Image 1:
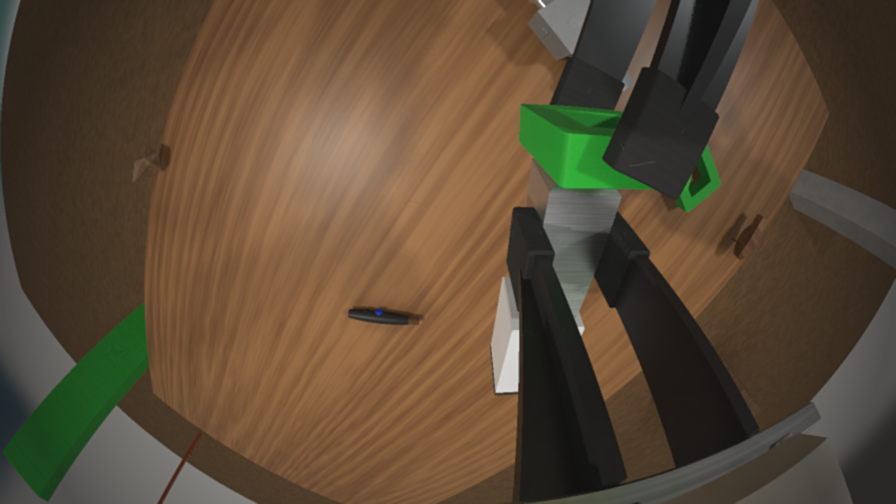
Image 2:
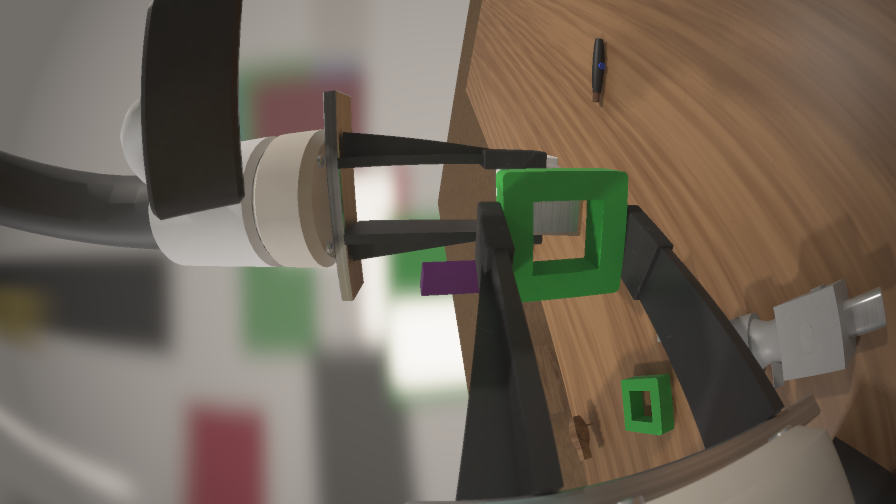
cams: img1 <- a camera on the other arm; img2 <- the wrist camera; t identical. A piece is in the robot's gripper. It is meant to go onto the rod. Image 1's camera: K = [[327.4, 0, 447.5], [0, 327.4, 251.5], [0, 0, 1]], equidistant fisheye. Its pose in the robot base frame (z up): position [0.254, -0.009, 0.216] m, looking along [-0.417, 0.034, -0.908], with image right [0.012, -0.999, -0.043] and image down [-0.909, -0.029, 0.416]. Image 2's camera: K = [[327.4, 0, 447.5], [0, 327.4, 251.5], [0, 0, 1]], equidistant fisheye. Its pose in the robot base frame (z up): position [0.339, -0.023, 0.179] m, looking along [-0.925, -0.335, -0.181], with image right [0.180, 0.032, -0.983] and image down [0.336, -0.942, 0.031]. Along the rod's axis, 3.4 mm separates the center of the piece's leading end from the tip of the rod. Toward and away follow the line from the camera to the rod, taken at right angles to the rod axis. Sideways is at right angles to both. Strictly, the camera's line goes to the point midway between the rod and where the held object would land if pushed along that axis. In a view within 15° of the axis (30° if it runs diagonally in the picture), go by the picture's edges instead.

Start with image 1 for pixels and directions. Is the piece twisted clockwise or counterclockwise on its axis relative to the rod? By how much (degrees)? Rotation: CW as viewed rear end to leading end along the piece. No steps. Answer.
3.1° counterclockwise
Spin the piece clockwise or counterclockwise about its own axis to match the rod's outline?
Clockwise
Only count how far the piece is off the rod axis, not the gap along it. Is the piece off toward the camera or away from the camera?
away from the camera
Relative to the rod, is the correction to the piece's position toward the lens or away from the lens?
Toward the lens
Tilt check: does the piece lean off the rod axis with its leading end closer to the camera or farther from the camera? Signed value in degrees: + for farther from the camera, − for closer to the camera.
-4.5
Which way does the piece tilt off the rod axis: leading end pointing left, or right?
Right
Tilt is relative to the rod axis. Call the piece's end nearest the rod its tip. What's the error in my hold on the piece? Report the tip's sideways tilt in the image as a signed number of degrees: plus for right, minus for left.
4.0°
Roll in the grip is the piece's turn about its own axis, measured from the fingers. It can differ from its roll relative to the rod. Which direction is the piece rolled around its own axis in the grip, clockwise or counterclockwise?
Counterclockwise
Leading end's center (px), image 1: (598, 161)
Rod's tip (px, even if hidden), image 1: (576, 169)
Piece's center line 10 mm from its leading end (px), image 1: (603, 129)
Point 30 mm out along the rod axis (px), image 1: (593, 72)
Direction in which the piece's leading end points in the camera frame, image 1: [0.03, 0.83, 0.56]
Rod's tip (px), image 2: (554, 206)
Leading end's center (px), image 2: (555, 227)
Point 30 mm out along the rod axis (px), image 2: (579, 228)
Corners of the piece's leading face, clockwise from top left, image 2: (495, 169), (609, 168), (603, 278), (498, 287)
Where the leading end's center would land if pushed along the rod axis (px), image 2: (553, 225)
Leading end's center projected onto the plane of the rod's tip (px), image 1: (596, 171)
